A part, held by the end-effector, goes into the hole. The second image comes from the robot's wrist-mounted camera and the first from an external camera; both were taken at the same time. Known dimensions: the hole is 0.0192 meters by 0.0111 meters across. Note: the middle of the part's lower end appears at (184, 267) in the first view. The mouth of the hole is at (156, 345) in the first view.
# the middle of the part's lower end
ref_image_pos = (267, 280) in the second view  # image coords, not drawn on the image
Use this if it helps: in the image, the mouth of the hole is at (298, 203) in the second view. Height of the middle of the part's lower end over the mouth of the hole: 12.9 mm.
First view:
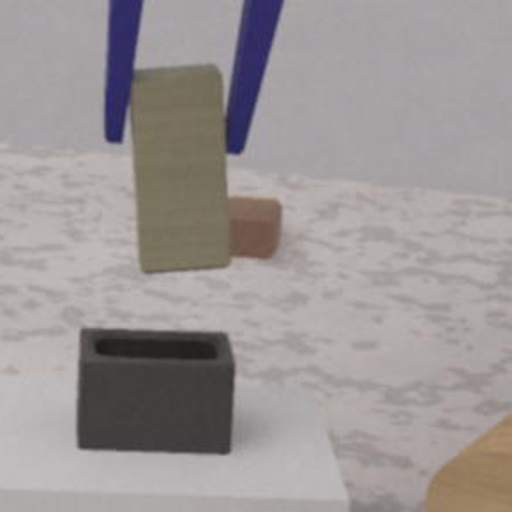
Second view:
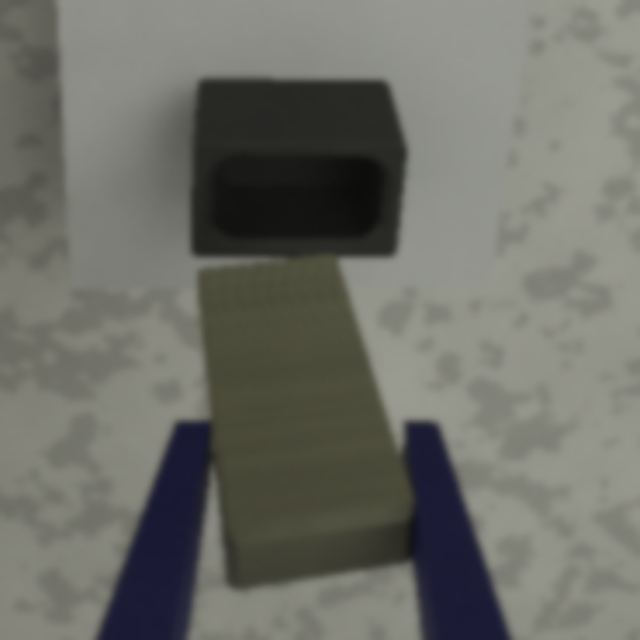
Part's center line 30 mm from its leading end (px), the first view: (175, 81)
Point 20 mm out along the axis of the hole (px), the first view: (162, 222)
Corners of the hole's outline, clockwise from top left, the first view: (94, 331), (214, 335), (220, 359), (96, 354)
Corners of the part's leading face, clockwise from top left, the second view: (203, 268), (329, 255), (328, 292), (205, 305)
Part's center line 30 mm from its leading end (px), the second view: (319, 534)
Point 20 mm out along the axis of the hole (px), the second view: (309, 329)
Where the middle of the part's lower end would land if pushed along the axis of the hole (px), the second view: (264, 204)
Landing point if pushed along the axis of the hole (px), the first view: (180, 345)
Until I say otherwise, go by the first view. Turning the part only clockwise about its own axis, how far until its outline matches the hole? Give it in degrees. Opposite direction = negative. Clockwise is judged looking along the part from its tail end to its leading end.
3
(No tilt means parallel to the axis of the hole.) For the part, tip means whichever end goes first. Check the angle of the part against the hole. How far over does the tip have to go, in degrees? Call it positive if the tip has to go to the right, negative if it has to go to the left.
-6°
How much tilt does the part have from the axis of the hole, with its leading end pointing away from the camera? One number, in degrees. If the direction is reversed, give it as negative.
3
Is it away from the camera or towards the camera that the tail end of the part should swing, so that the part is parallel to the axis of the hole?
Away
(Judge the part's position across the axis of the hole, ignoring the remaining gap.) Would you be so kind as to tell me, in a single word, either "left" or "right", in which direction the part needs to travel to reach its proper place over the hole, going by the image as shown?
left
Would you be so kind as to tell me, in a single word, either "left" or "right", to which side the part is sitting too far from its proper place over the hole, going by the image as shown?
right
